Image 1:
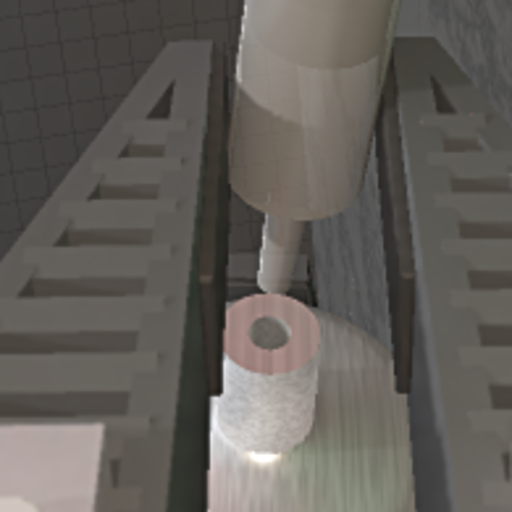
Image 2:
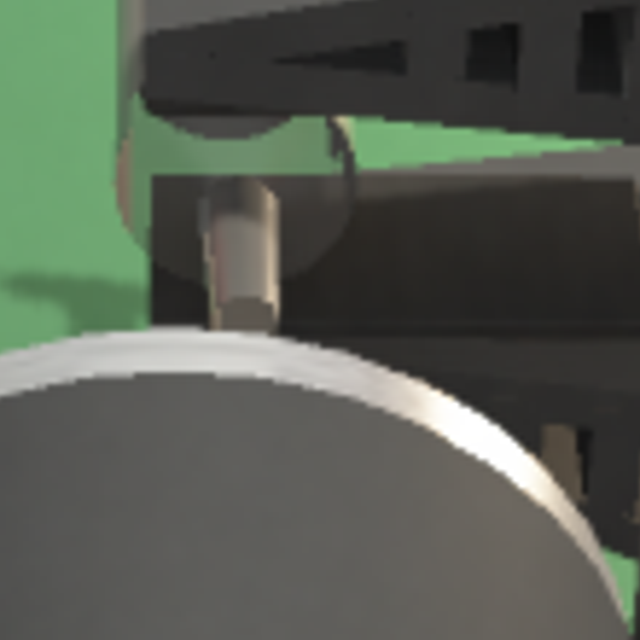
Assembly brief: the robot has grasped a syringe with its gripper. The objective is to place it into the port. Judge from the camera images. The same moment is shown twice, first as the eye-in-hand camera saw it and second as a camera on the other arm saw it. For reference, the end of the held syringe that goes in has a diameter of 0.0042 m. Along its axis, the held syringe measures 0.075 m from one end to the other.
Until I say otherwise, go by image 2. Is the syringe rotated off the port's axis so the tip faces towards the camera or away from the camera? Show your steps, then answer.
Tip at (245, 323)
20 mm back along its center line: (233, 143)
If it were straight, that would be at (238, 120)
The difference has a component of 23.3 px away from the camera
At about 15.16 px/mm, that's 23.3 / 15.16 = 1.5 mm
Its tail end leans asin(1.5 / 20) = 4° that way, so its tip points towards the camera
Final answer: towards
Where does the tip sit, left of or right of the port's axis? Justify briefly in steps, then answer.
Tip at (245, 323), port at (174, 464)
Gap along the axis ≈ 11.7 mm
Pushed straight in, it lands at (250, 465)
Its miss has a component of 75.5 px right
Scale that way ≈ 21.04 px/mm
Offset = 75.5 / 21.04 = 3.6 mm
Final answer: right
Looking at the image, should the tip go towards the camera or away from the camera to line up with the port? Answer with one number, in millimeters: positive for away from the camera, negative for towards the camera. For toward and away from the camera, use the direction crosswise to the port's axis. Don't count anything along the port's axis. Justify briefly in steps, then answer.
Image 2: tip at (245, 323), port at (174, 464)
Image 1: tip at (274, 282), port at (269, 332)
Let g be the gap along the axis, d the offset away from image 2's camera, and s the offset to the right in image 2
s ≈ 3.6 mm
In image 2 it looks 7.1 mm out along the axis: 0.61 g - 0.79 d + 0.02 s = 7.1
In image 1 it looks 0.2 mm across the axis (right is positive): 1.0 d + 0.03 s = 0.2
Solving: g = 11.6 mm, d = 0.1 mm
Final answer: -0.1
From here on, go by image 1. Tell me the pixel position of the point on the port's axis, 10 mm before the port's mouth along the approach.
(273, 267)
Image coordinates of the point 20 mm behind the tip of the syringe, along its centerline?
(300, 131)
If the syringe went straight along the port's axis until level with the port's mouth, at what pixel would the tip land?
(269, 359)
